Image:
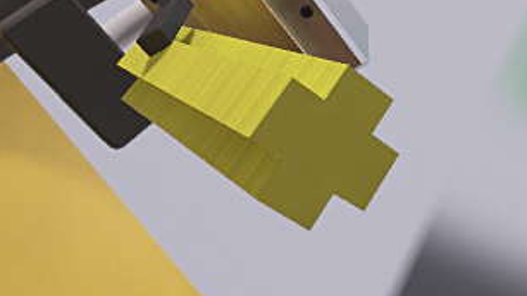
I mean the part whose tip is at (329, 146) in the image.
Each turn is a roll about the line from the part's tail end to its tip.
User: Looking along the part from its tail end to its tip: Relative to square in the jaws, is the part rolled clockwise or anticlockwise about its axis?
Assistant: Clockwise

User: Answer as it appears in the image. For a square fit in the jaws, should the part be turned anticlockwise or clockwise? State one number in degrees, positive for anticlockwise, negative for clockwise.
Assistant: -13.8
